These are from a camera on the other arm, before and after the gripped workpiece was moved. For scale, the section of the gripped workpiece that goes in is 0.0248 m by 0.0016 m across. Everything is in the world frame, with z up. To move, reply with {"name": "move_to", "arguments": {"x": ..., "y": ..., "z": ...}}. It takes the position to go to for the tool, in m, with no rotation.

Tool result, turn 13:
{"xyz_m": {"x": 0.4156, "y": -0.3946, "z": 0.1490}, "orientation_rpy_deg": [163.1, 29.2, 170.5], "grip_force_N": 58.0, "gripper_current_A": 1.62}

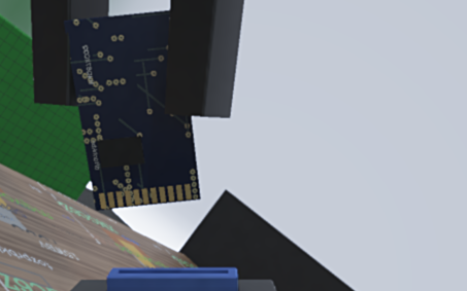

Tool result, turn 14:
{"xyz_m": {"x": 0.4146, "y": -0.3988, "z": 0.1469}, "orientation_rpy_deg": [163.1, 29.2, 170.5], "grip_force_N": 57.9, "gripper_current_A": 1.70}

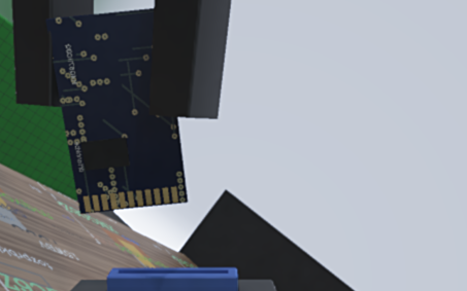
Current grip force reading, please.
57.9 N
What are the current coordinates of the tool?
{"x": 0.4146, "y": -0.3988, "z": 0.1469}
